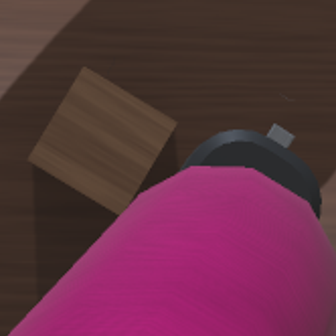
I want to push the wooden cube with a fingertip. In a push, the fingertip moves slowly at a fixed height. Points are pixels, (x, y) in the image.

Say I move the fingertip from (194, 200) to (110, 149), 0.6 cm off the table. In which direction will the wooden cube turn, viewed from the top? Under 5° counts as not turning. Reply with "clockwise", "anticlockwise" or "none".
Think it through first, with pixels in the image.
In the image, it goes mostly left.
The center of mass is at (102, 143).
The push's line passes through the center of mass.
Pushing left, through the center of mass, slides it with almost no turn.
Answer: none
